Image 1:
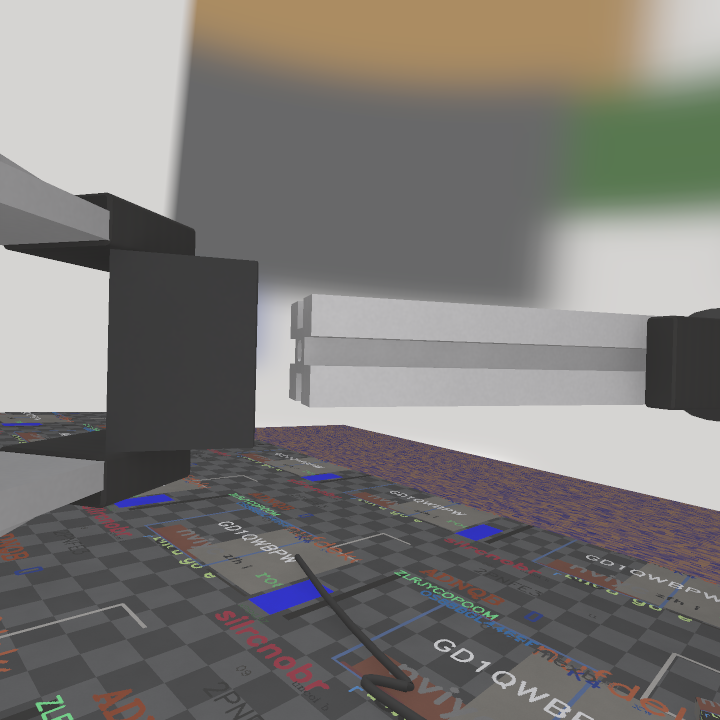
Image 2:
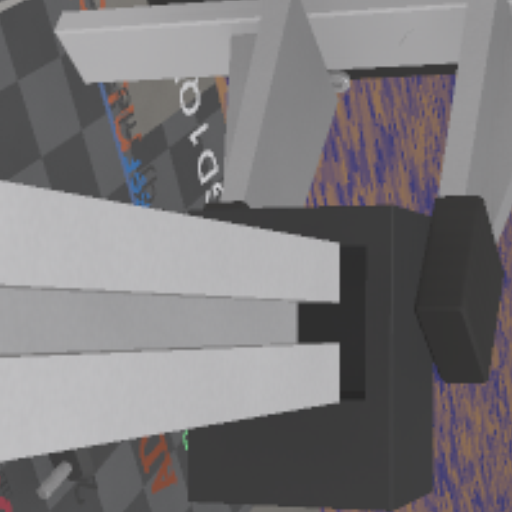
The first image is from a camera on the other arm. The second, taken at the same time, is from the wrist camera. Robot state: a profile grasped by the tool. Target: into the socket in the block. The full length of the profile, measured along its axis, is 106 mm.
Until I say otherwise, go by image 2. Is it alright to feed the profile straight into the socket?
Yes. It's lined up and straight, so guide it straight in.
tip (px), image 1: (299, 350)
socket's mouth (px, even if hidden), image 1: (247, 349)
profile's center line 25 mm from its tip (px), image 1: (416, 354)
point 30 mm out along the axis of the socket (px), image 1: (394, 353)
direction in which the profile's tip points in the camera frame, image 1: [-0.95, -0.02, -0.31]
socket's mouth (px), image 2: (293, 322)
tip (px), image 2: (265, 322)
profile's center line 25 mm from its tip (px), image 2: (178, 322)
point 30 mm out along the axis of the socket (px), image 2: (198, 322)
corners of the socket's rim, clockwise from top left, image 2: (223, 247), (366, 245), (365, 400), (223, 396)
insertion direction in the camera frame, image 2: [0.29, 0.00, 0.96]
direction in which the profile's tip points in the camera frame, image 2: [0.29, 0.00, 0.96]
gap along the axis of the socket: 10 mm
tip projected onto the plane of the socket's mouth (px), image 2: (293, 322)
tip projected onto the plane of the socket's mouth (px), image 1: (247, 349)
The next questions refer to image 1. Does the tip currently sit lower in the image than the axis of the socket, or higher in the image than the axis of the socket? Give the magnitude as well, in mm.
0 mm
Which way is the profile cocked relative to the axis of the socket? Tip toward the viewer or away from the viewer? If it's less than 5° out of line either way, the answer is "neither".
neither
